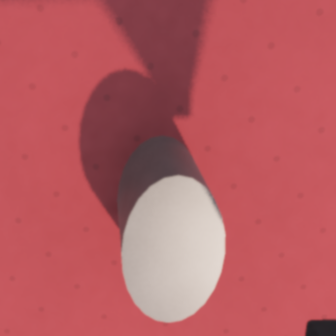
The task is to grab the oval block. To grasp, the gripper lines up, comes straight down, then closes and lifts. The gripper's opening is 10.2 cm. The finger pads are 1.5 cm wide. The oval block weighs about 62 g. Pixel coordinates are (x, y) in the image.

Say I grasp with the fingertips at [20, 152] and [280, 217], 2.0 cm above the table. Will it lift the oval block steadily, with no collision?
Yes.
